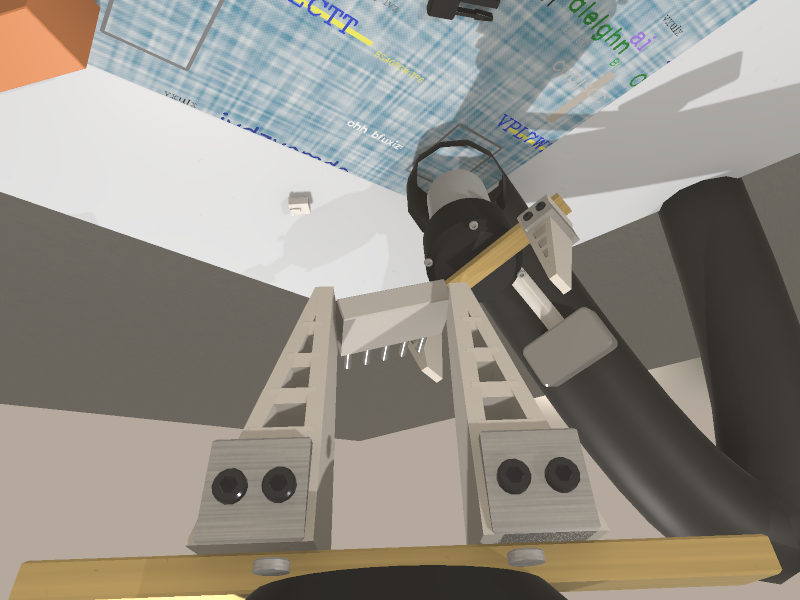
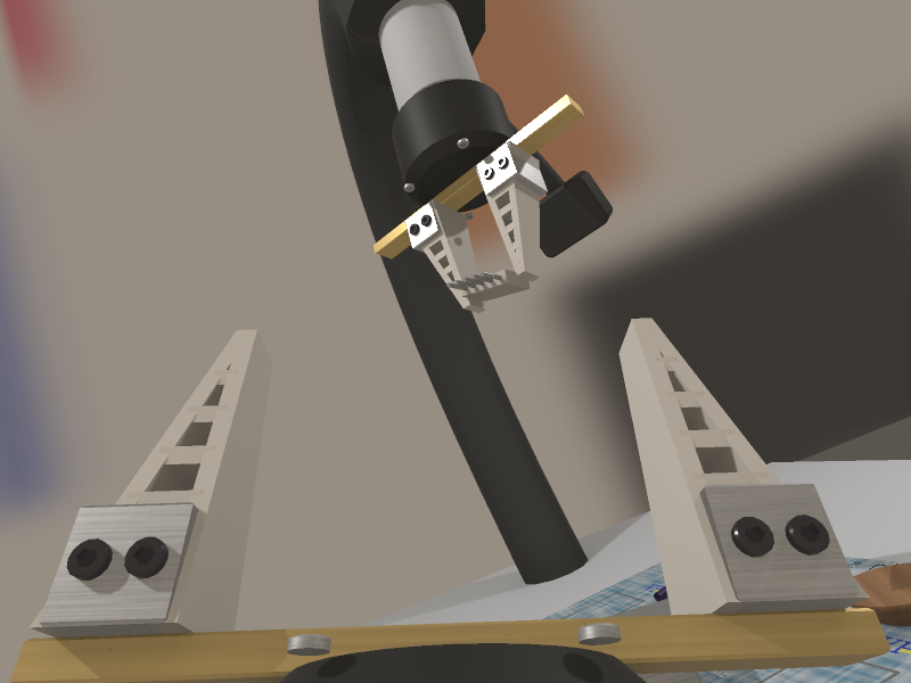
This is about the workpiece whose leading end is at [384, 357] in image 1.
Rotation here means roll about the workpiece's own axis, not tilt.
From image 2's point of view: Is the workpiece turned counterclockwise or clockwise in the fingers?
clockwise

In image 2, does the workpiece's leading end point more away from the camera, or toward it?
toward

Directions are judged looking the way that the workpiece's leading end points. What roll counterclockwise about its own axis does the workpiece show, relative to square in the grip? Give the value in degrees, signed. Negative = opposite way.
+17
